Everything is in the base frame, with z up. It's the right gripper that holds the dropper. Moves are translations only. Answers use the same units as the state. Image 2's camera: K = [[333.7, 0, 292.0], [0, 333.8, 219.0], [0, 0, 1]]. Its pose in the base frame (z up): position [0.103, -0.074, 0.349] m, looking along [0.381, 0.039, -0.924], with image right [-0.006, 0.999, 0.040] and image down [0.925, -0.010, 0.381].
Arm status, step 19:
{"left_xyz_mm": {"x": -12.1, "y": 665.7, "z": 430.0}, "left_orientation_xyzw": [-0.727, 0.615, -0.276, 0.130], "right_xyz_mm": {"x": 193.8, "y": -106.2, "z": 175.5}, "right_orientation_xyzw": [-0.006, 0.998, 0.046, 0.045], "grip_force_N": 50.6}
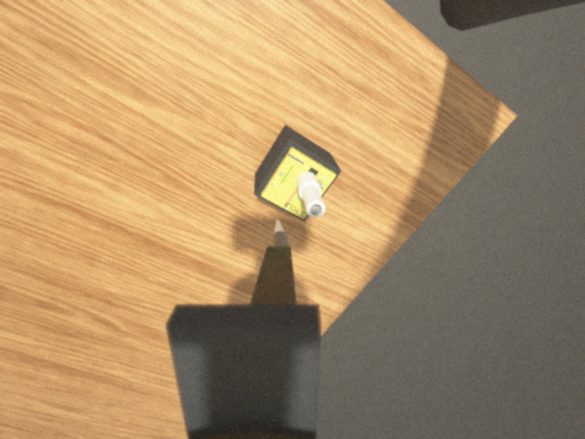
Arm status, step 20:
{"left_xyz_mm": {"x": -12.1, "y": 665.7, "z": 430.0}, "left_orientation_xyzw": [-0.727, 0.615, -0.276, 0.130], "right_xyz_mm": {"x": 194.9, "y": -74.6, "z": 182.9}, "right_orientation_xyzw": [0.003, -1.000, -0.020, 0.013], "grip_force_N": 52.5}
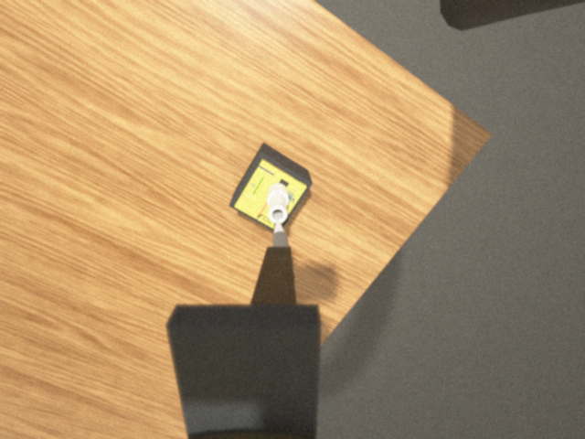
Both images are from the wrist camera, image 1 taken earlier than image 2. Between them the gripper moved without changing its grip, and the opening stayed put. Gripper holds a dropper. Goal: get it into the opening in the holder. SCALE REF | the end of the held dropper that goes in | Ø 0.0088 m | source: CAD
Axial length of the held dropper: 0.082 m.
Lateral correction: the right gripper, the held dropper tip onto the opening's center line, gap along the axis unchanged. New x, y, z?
{"x": 193.3, "y": -74.6, "z": 182.9}
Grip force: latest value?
52.5 N
